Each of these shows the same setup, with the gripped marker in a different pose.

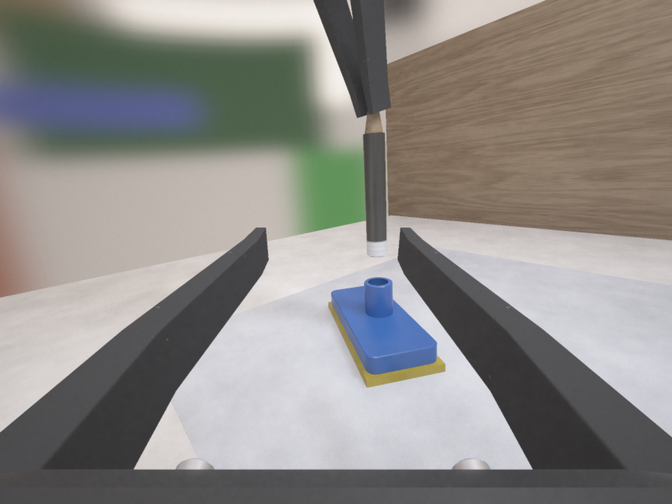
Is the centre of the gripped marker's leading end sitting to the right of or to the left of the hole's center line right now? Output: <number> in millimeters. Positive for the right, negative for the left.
-0.1
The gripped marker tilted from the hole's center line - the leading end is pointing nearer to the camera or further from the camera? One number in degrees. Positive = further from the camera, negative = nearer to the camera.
0
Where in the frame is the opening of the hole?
(378, 281)

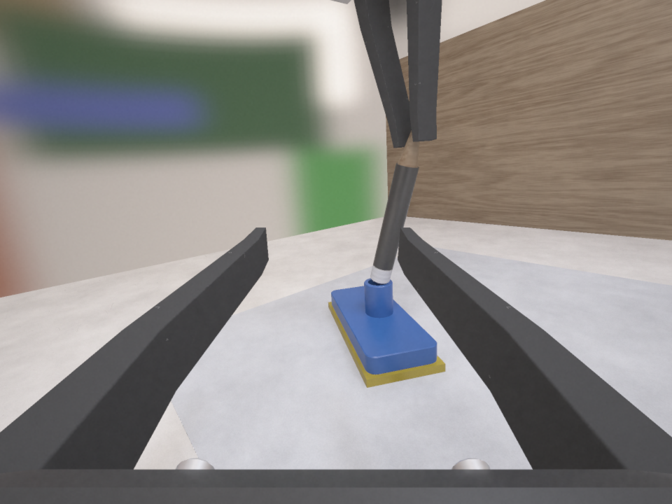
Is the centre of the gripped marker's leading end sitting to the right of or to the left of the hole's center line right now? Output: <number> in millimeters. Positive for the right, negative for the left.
+1.4
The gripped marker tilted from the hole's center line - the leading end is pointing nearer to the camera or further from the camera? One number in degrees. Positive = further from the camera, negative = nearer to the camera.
+9
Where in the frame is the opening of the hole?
(378, 281)

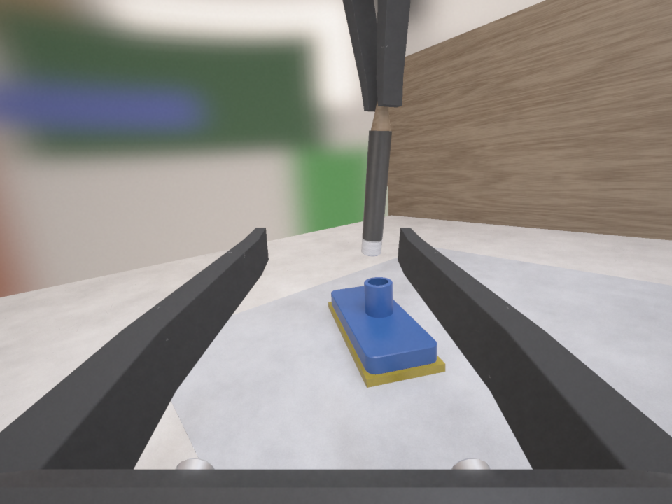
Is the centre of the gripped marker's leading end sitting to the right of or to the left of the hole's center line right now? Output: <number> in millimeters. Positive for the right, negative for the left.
-4.9
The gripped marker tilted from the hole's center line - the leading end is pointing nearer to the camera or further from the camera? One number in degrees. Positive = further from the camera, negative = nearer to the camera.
+6
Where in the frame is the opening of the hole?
(378, 281)

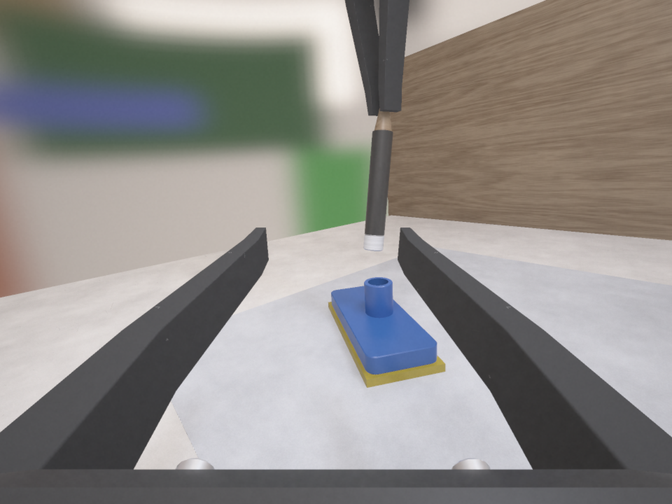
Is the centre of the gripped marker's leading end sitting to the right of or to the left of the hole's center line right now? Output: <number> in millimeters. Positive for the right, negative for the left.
-3.2
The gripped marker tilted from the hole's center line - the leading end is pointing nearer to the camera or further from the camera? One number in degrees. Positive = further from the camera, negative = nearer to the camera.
-7
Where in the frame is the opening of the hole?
(378, 281)

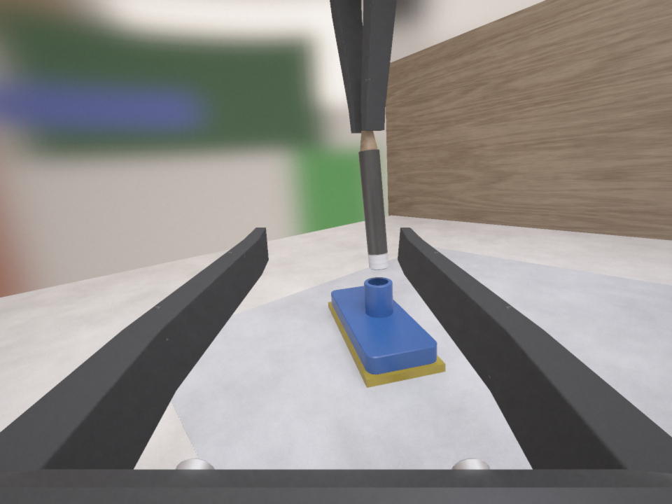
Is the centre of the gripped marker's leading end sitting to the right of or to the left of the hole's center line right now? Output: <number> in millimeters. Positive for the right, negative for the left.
+1.2
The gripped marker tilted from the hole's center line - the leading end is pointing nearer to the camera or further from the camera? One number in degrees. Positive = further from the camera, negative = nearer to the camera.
-3
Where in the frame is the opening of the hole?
(378, 281)

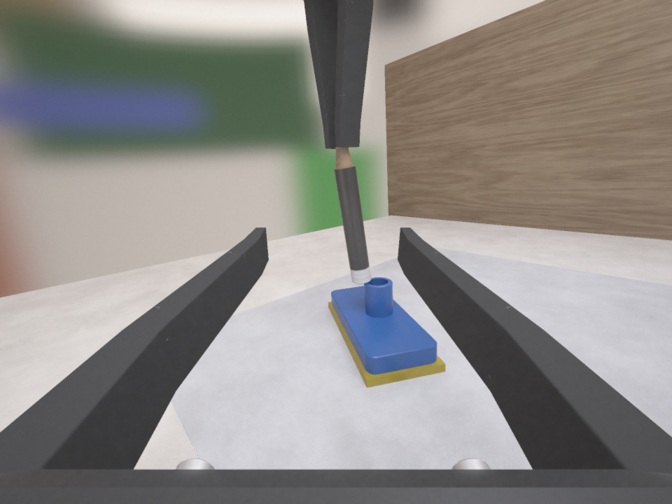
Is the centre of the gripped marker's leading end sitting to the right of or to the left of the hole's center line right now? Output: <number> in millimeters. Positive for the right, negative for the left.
-14.0
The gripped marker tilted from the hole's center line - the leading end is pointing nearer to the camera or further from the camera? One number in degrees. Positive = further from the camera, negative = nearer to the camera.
+4
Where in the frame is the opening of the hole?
(378, 281)

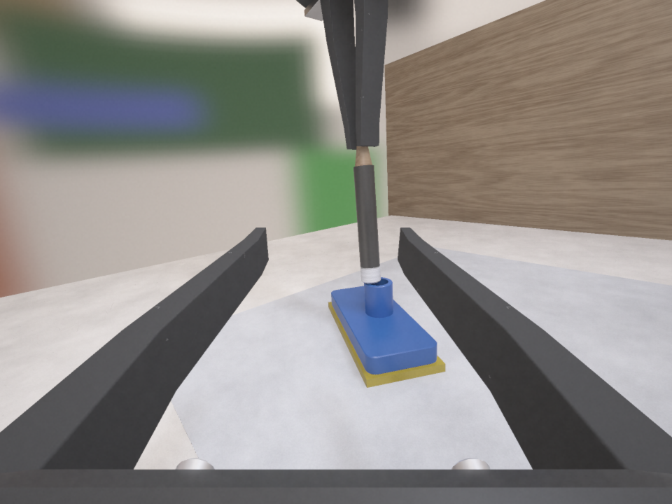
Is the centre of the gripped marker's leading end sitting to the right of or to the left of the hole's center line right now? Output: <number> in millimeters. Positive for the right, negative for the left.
-5.9
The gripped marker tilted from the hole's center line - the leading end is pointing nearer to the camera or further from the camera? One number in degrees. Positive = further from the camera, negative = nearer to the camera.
-5
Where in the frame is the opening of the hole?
(378, 281)
